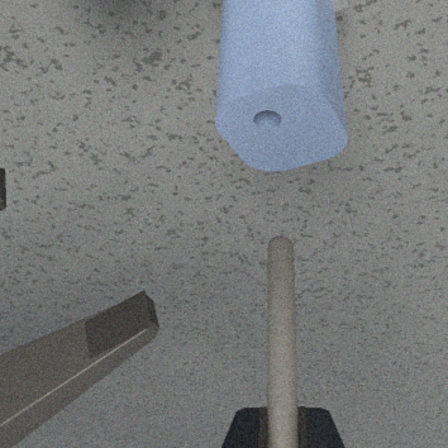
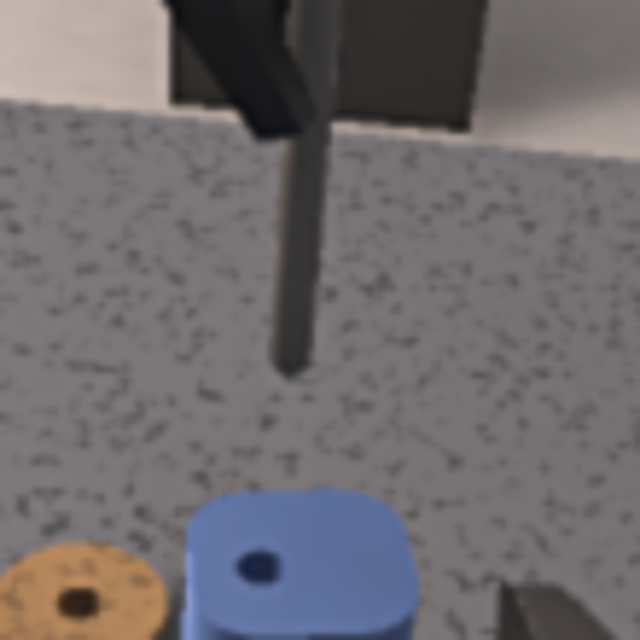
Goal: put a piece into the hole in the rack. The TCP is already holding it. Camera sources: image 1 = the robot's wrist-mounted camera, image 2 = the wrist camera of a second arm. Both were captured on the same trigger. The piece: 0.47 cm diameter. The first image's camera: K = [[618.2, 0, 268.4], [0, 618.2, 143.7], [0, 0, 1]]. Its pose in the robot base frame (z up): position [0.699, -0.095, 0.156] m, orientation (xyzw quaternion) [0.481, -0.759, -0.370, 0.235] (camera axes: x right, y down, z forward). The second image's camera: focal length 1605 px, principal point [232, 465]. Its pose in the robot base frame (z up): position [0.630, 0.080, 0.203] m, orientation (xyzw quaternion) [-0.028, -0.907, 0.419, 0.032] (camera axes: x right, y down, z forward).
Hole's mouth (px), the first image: [267, 119]
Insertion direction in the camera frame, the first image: [0.00, -0.79, 0.62]
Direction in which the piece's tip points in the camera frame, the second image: [-0.04, 0.76, 0.65]
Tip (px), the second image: [288, 372]
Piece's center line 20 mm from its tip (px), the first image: [281, 347]
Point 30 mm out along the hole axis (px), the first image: [267, 249]
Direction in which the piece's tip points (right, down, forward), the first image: [0.00, -0.79, 0.61]
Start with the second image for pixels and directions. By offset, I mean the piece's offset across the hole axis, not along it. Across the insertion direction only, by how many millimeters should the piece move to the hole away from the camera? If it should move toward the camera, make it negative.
-2 mm
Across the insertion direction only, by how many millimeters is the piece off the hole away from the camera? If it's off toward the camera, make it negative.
+2 mm
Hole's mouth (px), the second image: [260, 567]
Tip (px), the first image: [280, 237]
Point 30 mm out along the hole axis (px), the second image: [273, 359]
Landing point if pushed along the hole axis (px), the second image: [275, 556]
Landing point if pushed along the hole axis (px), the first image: [279, 122]
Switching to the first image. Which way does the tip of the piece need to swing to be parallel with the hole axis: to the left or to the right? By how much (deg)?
Left, 0.2°
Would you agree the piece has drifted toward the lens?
No
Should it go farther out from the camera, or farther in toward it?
Farther in toward the camera, 1 mm.
